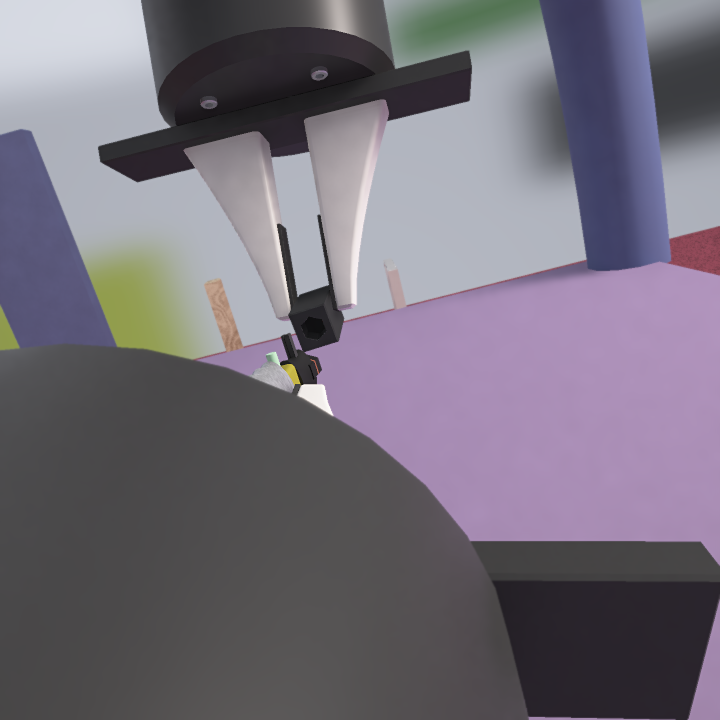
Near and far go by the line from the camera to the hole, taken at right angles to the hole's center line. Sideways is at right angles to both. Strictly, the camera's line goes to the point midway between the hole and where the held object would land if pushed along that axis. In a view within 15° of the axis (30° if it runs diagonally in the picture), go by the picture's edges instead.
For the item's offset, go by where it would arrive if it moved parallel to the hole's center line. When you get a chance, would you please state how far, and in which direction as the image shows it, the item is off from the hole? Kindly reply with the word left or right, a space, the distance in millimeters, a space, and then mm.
right 2.6 mm
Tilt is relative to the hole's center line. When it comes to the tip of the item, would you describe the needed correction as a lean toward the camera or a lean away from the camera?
Toward
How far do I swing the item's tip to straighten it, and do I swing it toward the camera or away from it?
5°, toward the camera
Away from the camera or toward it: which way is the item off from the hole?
away
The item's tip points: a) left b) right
b
